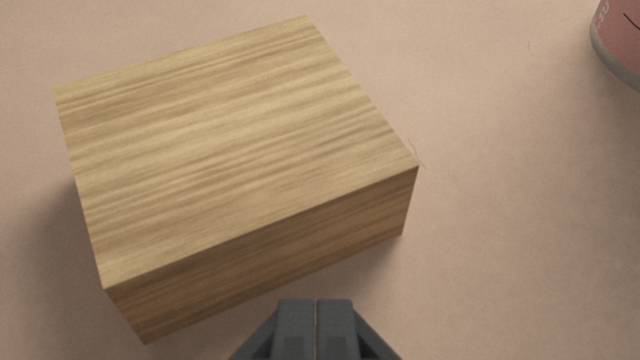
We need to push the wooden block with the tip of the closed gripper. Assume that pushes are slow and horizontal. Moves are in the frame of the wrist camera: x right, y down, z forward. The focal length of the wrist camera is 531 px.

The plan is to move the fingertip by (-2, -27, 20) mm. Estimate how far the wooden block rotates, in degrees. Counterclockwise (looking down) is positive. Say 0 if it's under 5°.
16
